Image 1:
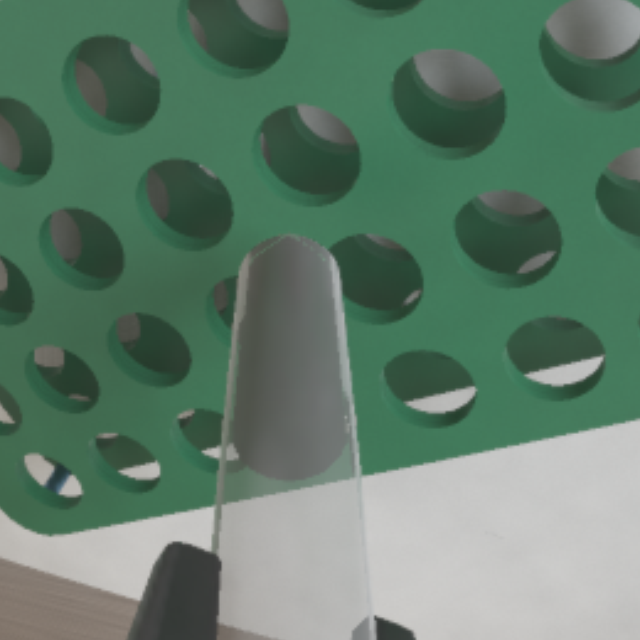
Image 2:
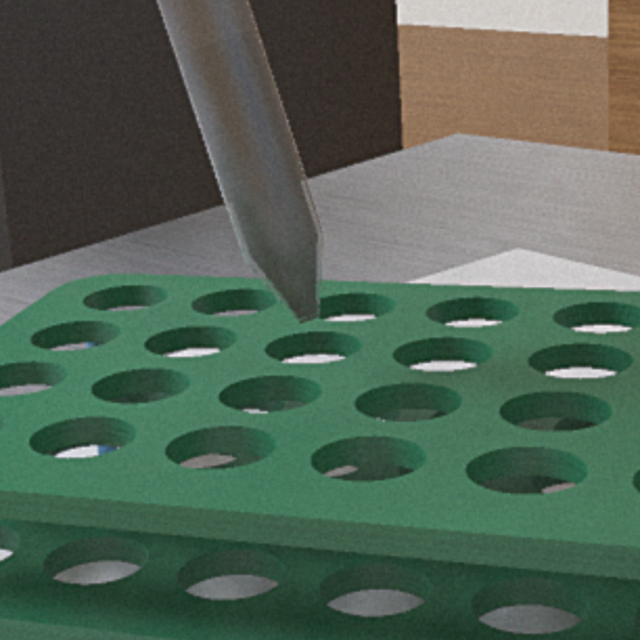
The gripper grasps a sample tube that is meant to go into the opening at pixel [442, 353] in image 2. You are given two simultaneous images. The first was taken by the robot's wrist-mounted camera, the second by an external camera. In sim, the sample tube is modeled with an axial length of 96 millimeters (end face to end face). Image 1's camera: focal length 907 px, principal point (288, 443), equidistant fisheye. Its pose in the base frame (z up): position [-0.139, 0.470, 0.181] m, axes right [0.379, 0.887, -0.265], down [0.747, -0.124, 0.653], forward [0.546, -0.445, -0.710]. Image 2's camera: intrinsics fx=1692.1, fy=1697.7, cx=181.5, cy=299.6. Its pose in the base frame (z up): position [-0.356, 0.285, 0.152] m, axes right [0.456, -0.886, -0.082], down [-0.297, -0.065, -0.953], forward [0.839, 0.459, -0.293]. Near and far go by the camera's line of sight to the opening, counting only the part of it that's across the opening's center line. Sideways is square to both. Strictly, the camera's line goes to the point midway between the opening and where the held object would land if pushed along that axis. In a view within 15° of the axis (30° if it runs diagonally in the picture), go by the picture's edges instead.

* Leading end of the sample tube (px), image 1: (289, 243)
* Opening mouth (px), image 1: (251, 317)
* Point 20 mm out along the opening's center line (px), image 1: (218, 379)
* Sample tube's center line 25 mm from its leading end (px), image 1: (289, 316)
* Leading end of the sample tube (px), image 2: (308, 319)
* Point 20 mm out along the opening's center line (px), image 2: (438, 252)
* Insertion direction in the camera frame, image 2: [0.08, 0.95, 0.29]
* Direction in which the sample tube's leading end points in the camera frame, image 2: [0.32, 0.94, 0.14]
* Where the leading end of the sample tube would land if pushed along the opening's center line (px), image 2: (312, 376)
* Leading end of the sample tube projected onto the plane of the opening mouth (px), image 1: (306, 212)

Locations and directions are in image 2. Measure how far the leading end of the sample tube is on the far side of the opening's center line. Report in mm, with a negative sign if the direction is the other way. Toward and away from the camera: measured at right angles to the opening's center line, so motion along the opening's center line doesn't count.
-9.8

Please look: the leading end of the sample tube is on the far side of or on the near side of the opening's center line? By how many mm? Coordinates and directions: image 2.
9.8 mm to the near side

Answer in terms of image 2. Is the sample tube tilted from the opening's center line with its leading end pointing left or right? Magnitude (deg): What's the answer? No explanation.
15° right

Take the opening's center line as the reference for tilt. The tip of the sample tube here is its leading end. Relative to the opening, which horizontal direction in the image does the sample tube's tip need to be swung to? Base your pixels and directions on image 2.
Left

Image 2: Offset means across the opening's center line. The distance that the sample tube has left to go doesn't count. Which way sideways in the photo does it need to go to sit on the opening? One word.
right

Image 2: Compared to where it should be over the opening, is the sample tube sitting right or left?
left

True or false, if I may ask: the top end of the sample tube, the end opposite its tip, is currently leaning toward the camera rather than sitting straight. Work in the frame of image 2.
False

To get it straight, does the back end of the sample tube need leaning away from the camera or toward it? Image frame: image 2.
Toward the camera

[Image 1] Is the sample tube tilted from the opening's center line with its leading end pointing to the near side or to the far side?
Far side

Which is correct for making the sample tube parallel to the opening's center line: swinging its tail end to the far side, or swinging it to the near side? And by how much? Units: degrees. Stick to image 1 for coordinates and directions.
12° to the far side
